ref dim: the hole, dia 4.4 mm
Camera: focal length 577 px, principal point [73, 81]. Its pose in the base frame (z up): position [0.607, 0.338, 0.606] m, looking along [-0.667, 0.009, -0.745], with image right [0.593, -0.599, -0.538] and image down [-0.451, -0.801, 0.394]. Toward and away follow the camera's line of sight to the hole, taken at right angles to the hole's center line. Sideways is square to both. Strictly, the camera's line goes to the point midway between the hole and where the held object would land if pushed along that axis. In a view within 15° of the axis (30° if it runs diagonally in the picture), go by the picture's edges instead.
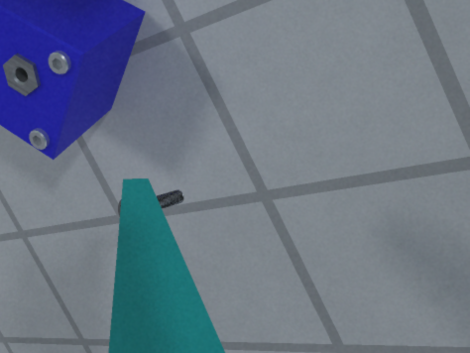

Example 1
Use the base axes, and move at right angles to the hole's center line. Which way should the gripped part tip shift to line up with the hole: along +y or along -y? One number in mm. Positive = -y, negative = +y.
-44

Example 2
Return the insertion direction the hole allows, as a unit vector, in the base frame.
[0.00, 0.00, -1.00]

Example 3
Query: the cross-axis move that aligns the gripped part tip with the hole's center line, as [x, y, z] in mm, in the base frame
[-32.8, 44.2, 0.0]

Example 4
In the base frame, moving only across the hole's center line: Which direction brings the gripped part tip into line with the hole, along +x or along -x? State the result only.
-x

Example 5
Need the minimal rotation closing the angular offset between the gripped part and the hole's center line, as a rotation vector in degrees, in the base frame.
[24, 3, 0]

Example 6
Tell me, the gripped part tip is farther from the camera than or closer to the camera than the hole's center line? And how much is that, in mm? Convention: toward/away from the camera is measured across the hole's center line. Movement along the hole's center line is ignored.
28 mm closer

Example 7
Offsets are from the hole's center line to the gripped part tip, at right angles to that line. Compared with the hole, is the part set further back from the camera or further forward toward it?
Further forward

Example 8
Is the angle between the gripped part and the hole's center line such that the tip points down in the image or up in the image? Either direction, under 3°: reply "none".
down

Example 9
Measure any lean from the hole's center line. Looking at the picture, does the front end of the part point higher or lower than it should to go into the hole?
lower

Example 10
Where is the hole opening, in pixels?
[20, 75]

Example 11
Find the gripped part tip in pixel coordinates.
[178, 196]

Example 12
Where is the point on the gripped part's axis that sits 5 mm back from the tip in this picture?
[163, 200]

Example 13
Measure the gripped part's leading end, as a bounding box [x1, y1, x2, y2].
[173, 189, 184, 203]

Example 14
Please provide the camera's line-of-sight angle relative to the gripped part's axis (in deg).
41

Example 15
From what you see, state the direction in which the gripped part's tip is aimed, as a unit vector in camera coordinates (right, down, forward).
[0.76, -0.06, 0.65]

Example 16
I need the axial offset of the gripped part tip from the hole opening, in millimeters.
15

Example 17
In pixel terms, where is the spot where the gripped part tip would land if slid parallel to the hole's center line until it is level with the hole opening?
[204, 161]
